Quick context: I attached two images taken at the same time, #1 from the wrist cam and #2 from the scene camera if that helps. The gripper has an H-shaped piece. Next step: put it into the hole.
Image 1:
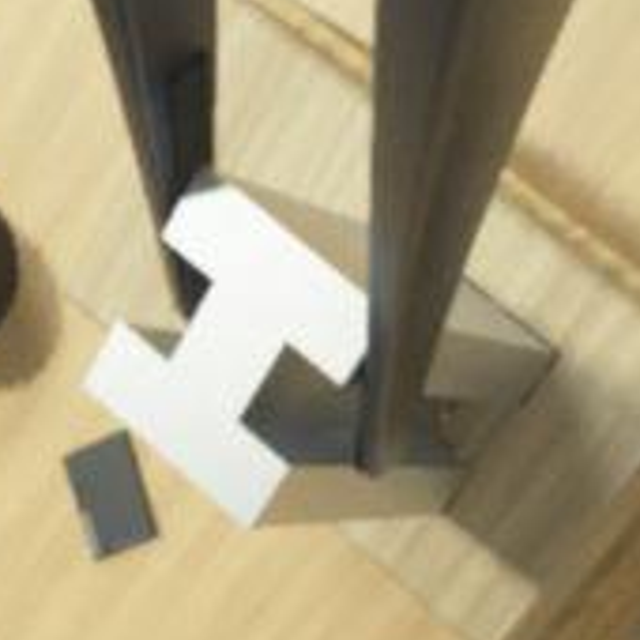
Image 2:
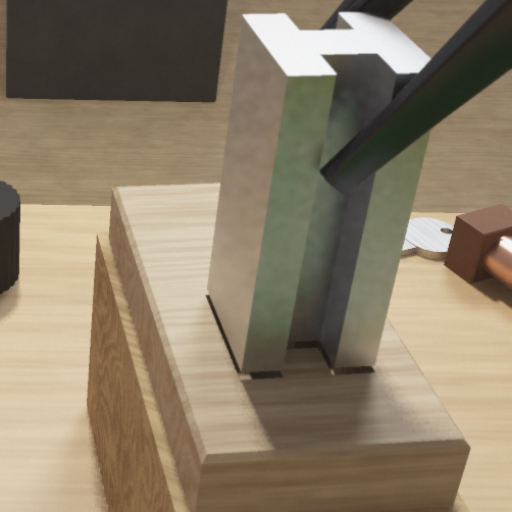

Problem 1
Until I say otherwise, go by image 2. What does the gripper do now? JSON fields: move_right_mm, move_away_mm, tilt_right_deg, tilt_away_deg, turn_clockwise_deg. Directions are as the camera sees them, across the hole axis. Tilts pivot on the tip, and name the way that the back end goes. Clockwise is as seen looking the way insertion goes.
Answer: {"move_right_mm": 0.1, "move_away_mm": 0.0, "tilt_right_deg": 0, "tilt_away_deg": 0, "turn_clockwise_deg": 0}
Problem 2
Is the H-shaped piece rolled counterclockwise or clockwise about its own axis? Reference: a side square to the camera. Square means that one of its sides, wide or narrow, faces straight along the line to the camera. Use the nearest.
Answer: Counterclockwise
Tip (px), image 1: [426, 380]
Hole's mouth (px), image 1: [430, 380]
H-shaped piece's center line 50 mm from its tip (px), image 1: [262, 357]
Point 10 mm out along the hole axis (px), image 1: [403, 376]
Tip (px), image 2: [286, 325]
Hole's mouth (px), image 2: [286, 331]
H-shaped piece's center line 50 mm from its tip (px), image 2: [329, 88]
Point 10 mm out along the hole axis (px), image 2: [293, 289]
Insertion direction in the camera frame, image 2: [-0.02, 0.88, 0.48]
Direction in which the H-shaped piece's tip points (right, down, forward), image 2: [-0.02, 0.88, 0.48]
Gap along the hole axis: 1.5 mm
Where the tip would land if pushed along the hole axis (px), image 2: [285, 331]
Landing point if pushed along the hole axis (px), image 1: [430, 380]
